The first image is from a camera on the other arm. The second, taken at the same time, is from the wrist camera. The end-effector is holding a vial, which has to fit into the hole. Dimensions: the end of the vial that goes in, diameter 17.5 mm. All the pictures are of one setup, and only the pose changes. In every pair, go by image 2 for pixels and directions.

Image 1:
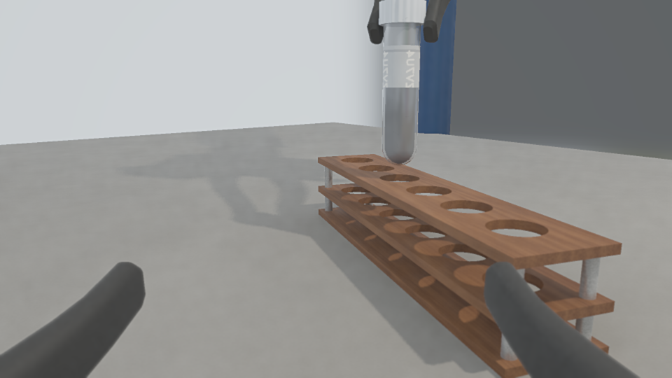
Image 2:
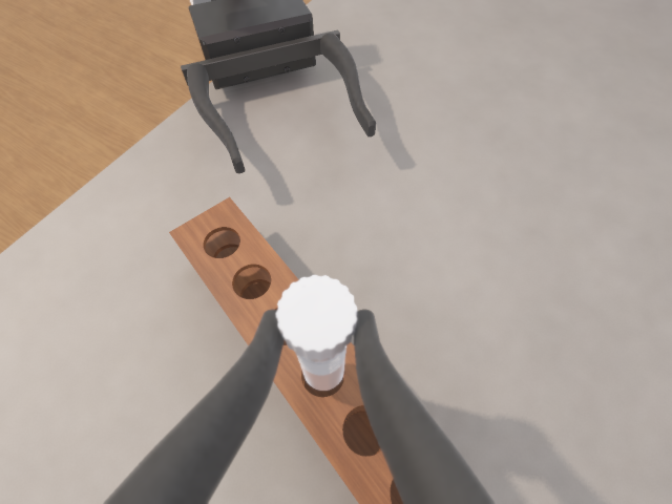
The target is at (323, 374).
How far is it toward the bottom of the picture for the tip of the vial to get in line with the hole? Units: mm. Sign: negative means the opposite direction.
-1
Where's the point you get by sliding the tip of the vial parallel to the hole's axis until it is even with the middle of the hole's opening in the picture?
(324, 376)

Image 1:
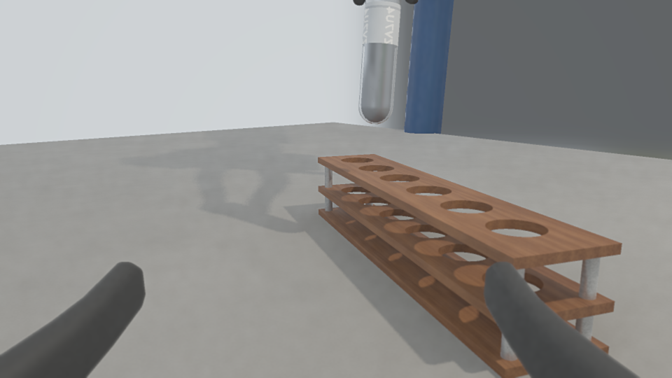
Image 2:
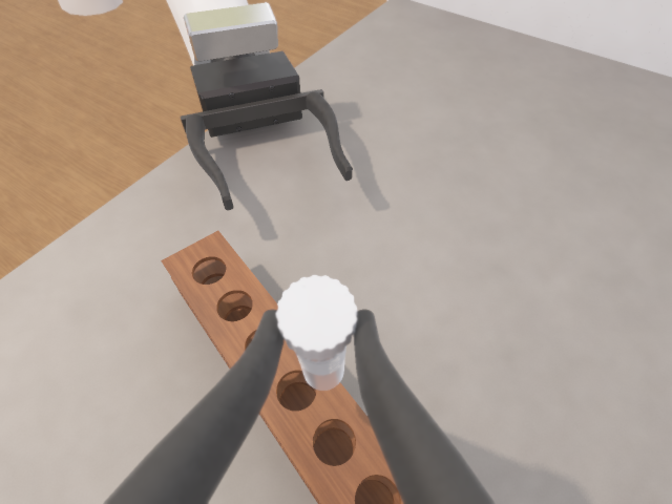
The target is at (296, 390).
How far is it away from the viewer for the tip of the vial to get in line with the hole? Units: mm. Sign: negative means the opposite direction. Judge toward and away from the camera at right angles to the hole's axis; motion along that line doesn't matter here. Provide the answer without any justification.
2
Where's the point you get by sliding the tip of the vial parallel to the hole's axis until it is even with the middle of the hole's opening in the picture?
(324, 391)

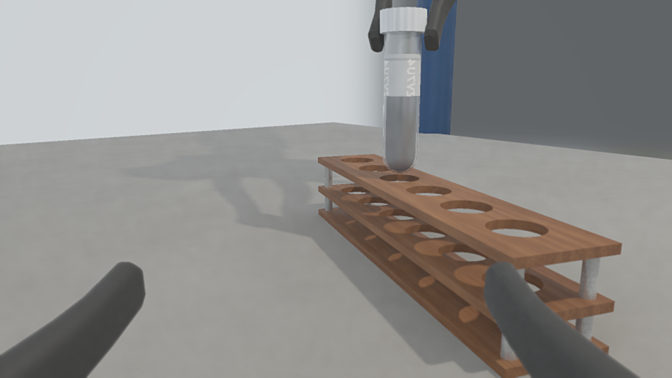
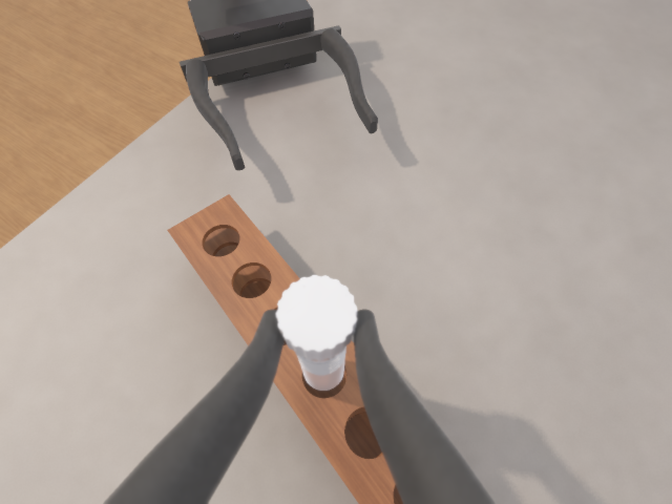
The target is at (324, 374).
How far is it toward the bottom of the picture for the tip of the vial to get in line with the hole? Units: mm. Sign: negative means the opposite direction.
0
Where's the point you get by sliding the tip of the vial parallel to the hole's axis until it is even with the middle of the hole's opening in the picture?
(324, 374)

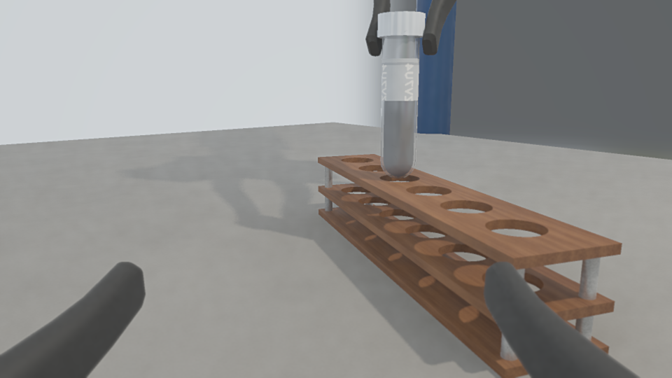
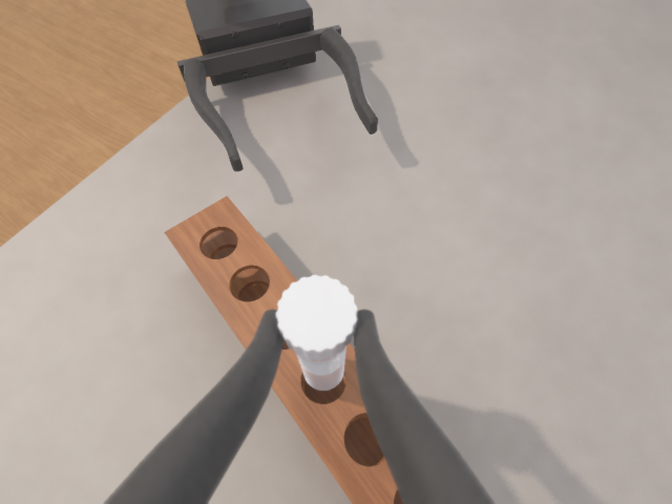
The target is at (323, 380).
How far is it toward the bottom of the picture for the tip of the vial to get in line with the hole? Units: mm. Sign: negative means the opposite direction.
3
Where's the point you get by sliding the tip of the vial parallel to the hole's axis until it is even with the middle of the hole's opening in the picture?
(324, 373)
